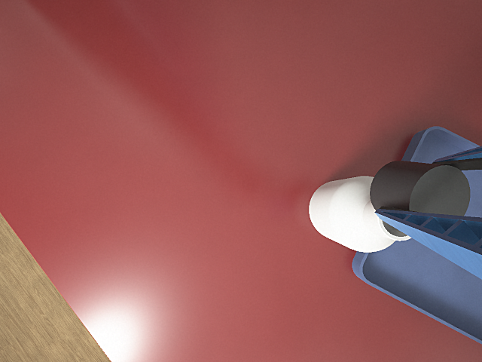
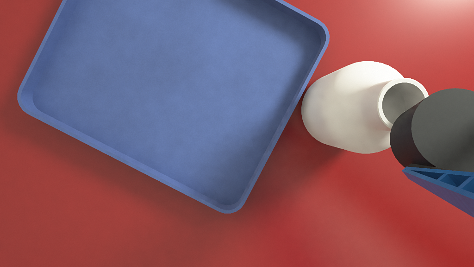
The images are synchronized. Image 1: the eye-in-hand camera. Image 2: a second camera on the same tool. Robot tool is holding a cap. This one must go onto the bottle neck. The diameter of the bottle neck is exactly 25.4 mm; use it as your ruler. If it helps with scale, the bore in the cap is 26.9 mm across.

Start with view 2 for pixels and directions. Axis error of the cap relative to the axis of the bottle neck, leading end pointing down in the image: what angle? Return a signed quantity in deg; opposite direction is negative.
+12

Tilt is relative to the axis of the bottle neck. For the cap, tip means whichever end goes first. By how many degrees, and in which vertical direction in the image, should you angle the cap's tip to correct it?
12° up

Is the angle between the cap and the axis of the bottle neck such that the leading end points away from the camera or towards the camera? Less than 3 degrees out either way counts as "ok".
away

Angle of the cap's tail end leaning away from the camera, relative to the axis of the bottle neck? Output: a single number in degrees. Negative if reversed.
-11

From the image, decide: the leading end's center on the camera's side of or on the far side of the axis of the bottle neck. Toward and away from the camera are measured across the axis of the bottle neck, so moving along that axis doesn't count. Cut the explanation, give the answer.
far side

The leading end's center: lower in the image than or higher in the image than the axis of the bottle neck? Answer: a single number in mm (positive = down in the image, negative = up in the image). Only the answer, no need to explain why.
+16.1

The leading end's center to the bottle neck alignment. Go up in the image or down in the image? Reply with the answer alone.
up

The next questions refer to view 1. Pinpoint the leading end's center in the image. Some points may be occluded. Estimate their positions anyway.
(395, 189)

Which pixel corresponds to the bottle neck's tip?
(400, 218)

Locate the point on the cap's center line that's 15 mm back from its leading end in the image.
(419, 195)

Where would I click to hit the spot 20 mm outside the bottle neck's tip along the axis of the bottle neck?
(425, 221)

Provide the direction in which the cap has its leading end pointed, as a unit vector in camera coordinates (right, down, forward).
[-0.18, -0.16, 0.97]

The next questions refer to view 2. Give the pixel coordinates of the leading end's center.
(427, 140)

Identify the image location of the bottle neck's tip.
(403, 104)

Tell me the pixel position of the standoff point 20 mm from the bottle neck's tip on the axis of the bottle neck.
(431, 102)

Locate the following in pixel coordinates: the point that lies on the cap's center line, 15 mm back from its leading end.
(443, 135)

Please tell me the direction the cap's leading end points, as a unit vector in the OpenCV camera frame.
[0.16, 0.17, 0.97]

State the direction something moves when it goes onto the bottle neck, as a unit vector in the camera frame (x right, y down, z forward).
[-0.02, -0.05, 1.00]

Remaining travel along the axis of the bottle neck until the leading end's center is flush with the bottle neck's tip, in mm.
7.8 mm

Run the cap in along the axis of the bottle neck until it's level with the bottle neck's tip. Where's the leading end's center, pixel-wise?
(416, 139)

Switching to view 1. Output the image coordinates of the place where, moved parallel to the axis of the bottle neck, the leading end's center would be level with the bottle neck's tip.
(387, 190)

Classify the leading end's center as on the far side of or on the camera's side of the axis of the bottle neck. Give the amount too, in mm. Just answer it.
7.4 mm to the camera's side
